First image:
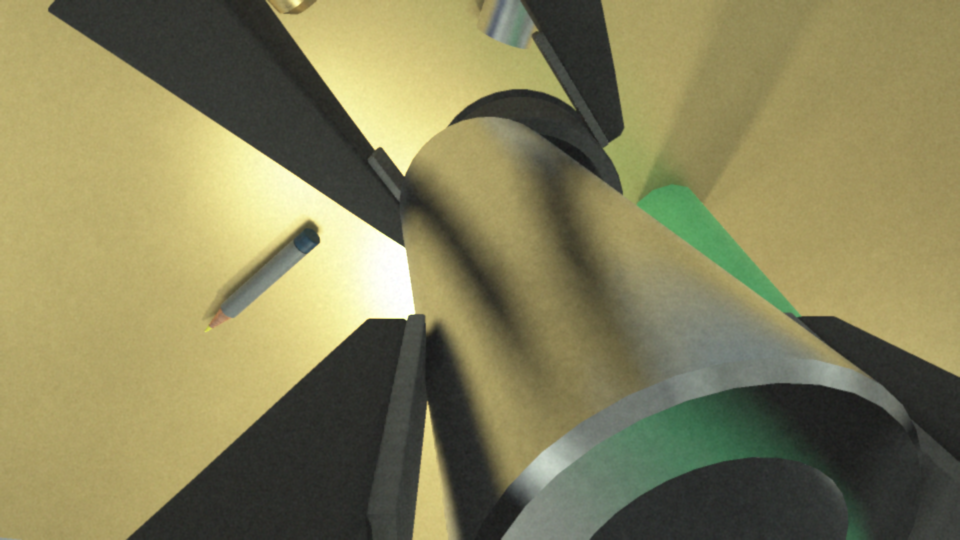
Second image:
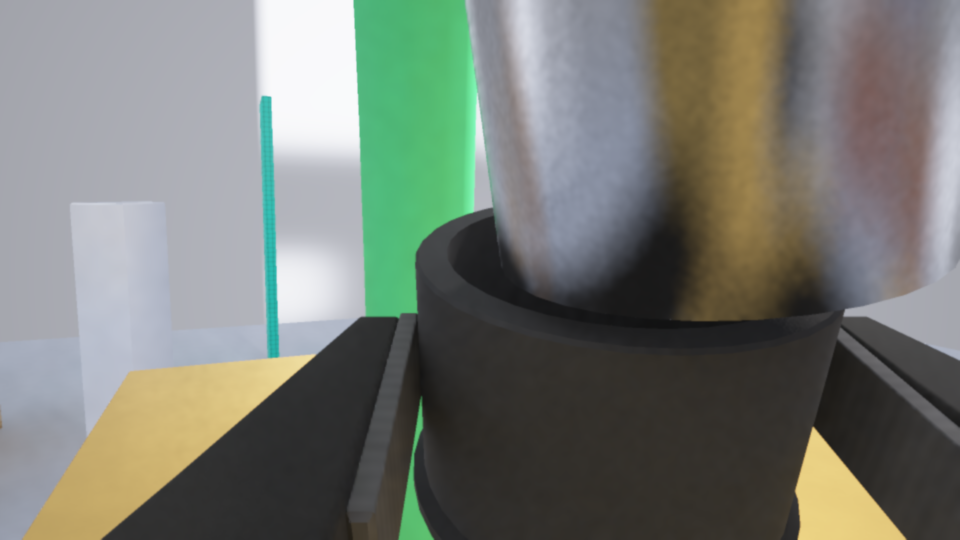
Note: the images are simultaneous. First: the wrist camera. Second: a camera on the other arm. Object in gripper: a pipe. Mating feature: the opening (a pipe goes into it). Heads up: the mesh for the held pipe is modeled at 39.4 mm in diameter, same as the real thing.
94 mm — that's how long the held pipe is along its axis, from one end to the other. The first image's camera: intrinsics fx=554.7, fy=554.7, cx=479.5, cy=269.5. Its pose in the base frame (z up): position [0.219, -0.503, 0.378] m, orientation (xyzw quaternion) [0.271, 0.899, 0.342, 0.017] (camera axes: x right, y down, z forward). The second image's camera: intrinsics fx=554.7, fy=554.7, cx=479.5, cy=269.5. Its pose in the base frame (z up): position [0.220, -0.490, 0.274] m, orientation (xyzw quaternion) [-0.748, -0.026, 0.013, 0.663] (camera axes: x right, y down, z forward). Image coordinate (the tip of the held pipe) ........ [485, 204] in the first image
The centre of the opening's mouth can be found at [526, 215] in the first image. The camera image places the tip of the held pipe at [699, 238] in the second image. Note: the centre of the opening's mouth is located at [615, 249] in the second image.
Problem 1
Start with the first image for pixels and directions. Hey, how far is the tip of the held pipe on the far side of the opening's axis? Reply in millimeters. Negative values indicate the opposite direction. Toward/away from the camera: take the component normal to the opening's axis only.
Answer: -6

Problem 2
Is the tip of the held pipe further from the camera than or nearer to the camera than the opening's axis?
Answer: Nearer

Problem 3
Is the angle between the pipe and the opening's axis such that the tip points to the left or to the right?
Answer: Left
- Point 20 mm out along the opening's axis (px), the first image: [535, 249]
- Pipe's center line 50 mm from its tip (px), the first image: [547, 308]
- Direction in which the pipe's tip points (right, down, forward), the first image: [-0.18, -0.42, 0.89]
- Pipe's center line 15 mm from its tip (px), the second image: [695, 79]
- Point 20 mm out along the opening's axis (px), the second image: [632, 68]
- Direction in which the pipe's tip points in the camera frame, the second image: [0.14, 0.94, 0.30]
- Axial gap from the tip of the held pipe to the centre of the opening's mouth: 5 mm
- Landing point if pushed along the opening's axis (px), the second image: [692, 281]
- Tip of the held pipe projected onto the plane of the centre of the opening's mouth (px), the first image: [485, 197]
